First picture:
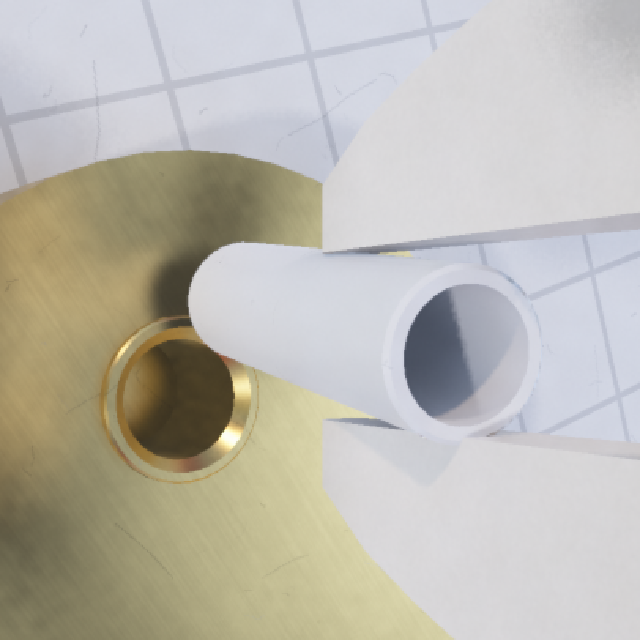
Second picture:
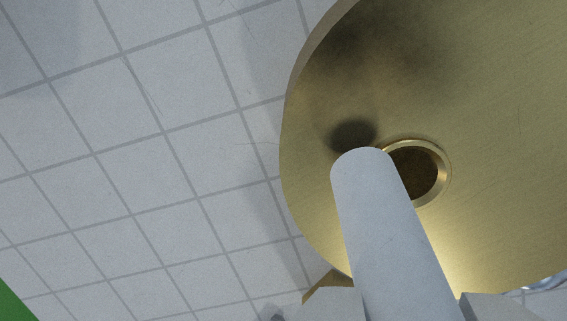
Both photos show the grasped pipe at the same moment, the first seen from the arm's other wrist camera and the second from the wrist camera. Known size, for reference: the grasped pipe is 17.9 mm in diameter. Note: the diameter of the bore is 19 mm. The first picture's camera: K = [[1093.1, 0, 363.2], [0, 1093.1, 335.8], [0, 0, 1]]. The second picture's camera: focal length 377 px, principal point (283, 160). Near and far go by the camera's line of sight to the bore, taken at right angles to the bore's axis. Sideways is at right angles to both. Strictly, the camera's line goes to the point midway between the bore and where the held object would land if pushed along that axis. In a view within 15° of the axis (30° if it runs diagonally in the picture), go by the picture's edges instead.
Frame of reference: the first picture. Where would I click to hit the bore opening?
(185, 399)
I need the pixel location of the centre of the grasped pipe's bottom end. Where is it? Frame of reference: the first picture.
(245, 300)
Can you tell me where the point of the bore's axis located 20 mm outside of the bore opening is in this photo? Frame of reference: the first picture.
(245, 409)
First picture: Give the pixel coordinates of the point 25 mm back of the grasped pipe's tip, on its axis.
(305, 315)
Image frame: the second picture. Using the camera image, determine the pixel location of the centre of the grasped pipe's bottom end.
(361, 173)
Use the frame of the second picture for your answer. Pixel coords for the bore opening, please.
(407, 179)
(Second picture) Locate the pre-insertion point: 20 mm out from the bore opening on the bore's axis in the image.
(427, 219)
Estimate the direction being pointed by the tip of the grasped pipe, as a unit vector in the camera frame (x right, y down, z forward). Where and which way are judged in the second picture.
[-0.05, -0.60, 0.80]
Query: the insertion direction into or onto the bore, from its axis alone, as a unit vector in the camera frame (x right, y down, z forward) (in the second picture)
[0.04, -0.47, 0.88]
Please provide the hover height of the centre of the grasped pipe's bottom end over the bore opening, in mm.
8 mm
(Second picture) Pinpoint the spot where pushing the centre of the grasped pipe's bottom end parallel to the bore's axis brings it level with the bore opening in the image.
(358, 160)
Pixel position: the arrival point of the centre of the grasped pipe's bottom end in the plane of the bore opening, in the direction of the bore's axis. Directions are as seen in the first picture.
(223, 301)
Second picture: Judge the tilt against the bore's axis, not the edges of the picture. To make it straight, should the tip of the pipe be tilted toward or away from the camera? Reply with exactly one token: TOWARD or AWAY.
AWAY
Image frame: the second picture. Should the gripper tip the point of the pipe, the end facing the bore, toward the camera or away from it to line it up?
Away from it
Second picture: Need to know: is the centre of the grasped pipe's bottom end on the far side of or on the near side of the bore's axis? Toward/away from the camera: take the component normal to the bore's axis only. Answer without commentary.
Near side
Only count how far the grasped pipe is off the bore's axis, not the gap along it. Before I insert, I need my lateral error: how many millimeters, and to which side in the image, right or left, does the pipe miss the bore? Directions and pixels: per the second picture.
11 mm, left
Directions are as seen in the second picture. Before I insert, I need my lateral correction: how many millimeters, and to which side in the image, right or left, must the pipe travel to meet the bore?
11 mm, right
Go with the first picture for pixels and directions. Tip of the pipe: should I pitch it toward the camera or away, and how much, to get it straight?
Toward, 9°
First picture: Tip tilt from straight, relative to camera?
9° away from the camera.
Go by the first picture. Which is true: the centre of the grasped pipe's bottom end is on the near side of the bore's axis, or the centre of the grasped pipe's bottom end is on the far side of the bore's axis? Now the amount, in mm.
Far side, 5 mm
